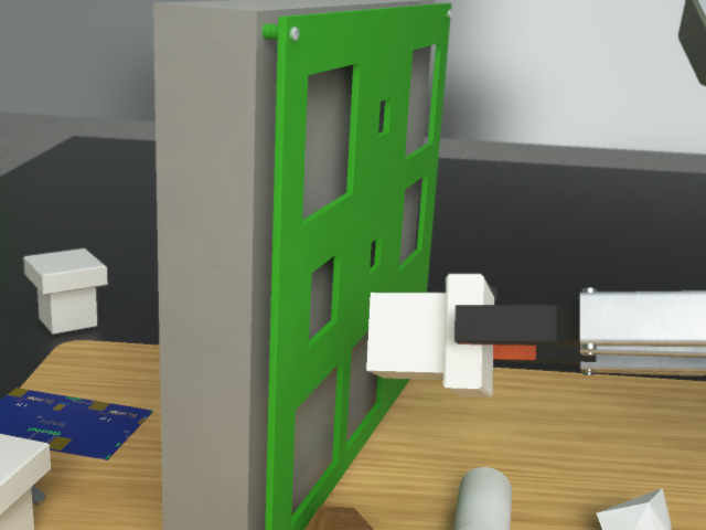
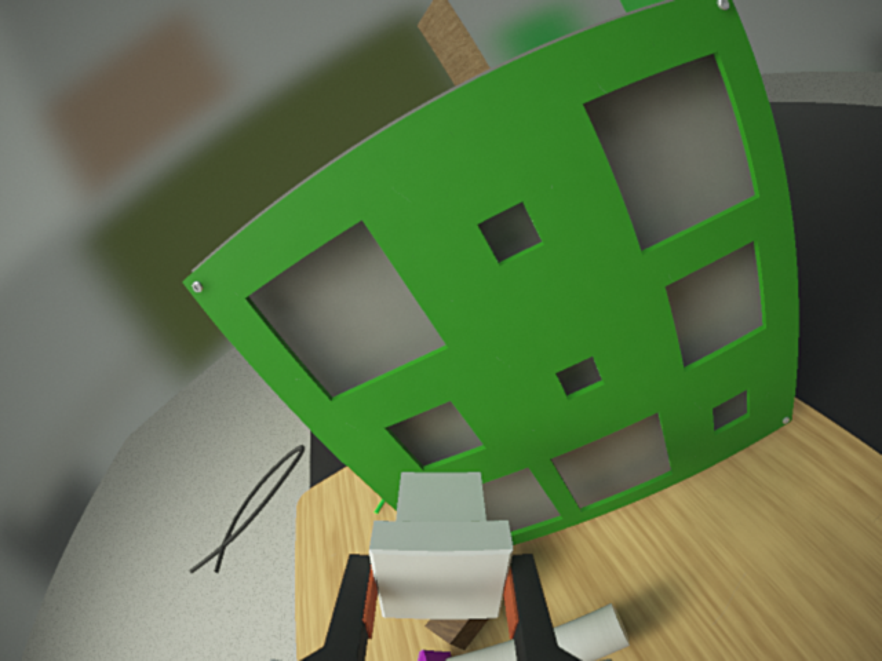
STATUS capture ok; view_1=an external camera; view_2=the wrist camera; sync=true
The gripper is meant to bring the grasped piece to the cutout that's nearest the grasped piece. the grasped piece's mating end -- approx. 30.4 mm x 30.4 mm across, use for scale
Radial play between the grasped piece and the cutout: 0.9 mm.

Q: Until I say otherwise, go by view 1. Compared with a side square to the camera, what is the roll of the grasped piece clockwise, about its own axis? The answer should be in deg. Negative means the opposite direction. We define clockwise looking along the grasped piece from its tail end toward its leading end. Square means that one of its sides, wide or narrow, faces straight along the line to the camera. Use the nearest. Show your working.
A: Across its leading end, its midline runs from (375, 374) to (379, 299)
Square to the camera, that would run from (376, 374) to (377, 299)
So it's rolled about 8° clockwise
Answer: 8
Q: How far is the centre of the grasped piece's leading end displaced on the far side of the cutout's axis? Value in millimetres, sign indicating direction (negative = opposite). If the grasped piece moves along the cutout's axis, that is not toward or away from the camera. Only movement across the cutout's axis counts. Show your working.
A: View 1: leading end at (377, 336), cutout at (325, 298)
View 2: leading end at (440, 500), cutout at (435, 439)
Let g be the gap along the axis, d the offset away from view 1's camera, and s the offset downward in view 1
s ≈ 11.5 mm
In view 1 it looks 23.6 mm out along the axis: 0.94 g + 0.33 d - 0.01 s = 23.6
In view 2 it looks 3.1 mm across the axis (right is positive): 0.99 d + 0.15 s = 3.1
Solving: g = 24.7 mm, d = 1.4 mm
Answer: 1.4
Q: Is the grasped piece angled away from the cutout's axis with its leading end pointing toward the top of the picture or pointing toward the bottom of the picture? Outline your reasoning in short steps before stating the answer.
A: Leading end at (377, 336)
20 mm back along its center line: (426, 337)
If it were straight, that would be at (424, 346)
The difference has a component of 8.4 px toward the top of the picture
At about 2.52 px/mm, that's 8.4 / 2.52 = 3.3 mm
Its tail end leans asin(3.3 / 20) = 9° that way, so its leading end points toward the bottom of the picture
Answer: Down
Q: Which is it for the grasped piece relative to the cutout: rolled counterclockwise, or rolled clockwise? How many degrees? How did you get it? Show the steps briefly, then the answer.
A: Across its leading end, its midline runs from (375, 374) to (379, 299)
Matched to the cutout, that would run from (379, 371) to (374, 301)
So it's rolled about 30° clockwise
Answer: Clockwise, 30°
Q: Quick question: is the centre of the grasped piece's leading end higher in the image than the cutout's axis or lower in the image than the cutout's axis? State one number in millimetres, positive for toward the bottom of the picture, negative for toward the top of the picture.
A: 11.5
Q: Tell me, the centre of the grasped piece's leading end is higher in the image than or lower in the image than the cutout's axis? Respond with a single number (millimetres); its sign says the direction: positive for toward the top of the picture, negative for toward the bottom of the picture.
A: -11.5
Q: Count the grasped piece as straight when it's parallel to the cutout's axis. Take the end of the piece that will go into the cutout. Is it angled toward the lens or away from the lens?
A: Toward the lens
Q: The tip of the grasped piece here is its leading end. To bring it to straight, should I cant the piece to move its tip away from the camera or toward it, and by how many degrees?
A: Tip away from the camera, 2°
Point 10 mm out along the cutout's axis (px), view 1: (347, 302)
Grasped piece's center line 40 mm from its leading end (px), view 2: (440, 580)
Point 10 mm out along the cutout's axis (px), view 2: (435, 456)
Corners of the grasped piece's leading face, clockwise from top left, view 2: (401, 472), (480, 472), (476, 524), (405, 524)
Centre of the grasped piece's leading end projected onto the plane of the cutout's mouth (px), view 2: (442, 456)
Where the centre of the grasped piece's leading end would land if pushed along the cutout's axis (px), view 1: (321, 325)
